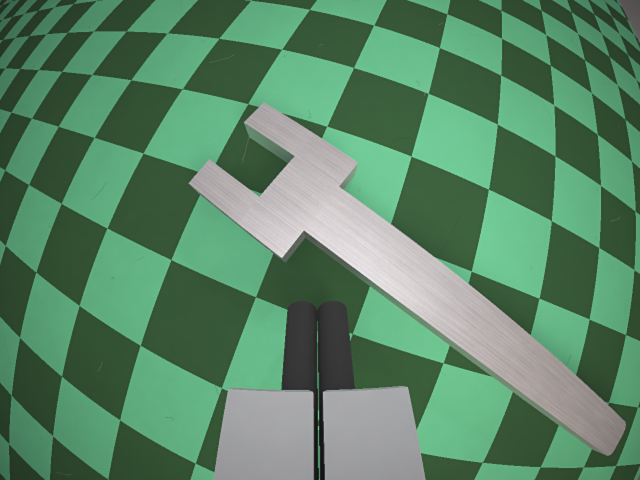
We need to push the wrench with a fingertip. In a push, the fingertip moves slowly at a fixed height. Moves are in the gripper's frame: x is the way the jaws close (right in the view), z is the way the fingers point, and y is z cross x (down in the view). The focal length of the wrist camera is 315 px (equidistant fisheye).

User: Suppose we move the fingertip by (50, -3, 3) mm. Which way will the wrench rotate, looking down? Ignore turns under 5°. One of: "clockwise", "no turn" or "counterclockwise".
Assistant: clockwise
